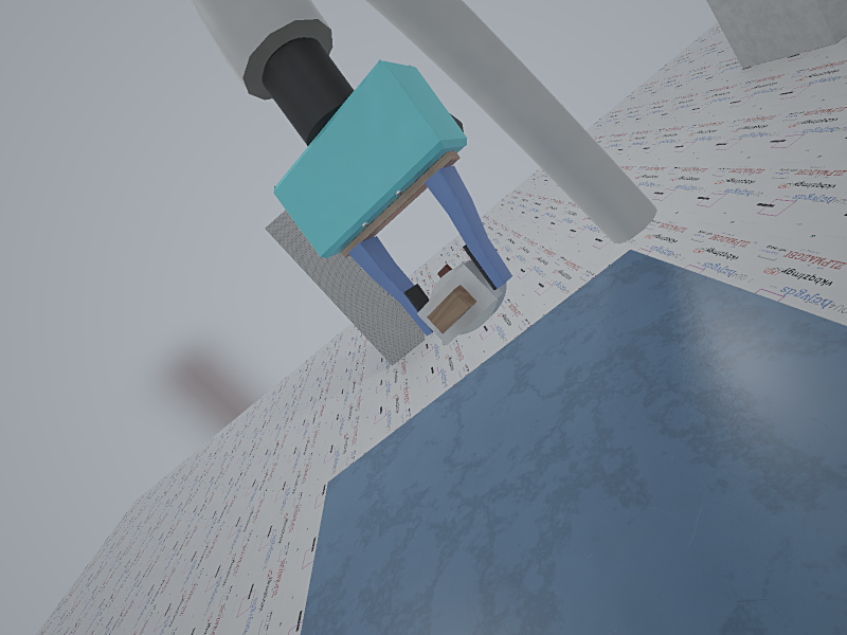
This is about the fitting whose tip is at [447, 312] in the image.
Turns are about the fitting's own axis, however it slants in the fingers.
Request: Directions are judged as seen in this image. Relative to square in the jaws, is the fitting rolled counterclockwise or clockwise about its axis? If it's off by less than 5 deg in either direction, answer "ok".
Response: Counterclockwise
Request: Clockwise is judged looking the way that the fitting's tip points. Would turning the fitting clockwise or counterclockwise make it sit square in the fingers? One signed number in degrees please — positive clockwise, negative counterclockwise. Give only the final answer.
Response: -8.9
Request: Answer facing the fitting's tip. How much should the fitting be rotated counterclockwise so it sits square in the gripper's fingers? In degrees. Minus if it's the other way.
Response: -8.9
